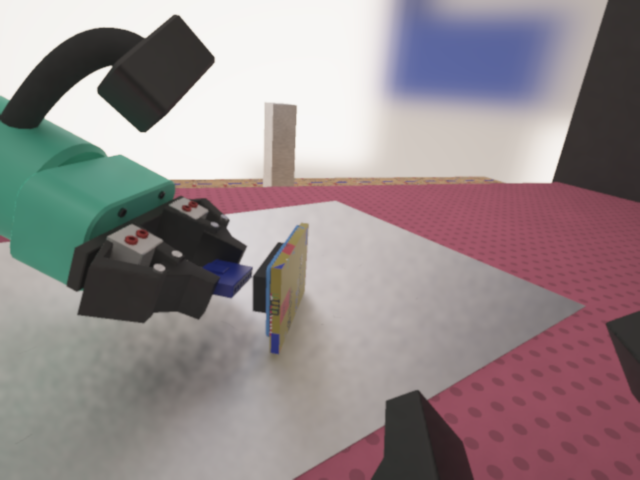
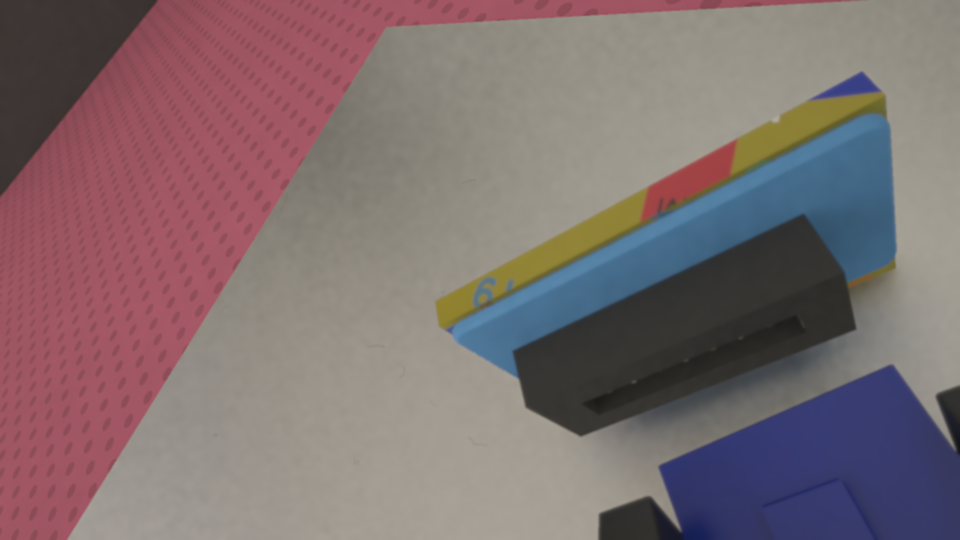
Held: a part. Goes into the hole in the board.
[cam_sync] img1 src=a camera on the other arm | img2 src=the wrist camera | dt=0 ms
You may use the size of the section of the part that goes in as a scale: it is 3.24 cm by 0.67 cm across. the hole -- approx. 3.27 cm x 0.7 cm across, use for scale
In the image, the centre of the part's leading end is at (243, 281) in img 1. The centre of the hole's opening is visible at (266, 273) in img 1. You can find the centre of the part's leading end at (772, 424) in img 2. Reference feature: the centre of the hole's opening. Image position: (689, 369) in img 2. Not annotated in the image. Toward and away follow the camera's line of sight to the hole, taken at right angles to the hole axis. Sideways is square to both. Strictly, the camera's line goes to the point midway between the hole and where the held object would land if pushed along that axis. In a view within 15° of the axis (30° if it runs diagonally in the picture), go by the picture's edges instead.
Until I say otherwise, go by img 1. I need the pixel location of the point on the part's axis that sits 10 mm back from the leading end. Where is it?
(225, 277)
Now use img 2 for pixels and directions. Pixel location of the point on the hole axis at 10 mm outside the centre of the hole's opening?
(717, 434)
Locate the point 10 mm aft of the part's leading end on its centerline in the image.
(811, 498)
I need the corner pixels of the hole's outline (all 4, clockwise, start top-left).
(580, 403), (799, 313), (806, 332), (598, 415)
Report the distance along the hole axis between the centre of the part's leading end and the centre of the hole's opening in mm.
10 mm
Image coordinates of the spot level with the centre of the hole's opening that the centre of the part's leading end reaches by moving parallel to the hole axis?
(739, 357)
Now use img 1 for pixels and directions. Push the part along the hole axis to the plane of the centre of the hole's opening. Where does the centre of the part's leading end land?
(262, 284)
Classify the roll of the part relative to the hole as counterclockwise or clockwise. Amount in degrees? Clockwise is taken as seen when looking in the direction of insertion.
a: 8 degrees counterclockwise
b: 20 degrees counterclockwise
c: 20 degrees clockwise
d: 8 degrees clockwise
a
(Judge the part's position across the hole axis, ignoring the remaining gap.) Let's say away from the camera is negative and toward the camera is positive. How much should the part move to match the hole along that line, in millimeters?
-5 mm
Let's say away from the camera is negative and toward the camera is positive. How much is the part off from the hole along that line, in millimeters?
+5 mm
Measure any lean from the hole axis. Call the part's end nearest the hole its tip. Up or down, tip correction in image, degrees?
Up 3°
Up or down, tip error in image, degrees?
Down 3°
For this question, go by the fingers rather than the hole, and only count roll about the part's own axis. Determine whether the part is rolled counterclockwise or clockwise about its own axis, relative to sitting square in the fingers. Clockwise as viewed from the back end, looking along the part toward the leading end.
Counterclockwise
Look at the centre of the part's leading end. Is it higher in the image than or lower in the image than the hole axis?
Lower
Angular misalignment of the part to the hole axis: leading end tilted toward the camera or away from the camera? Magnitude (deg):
3 degrees away
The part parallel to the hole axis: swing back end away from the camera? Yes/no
Yes
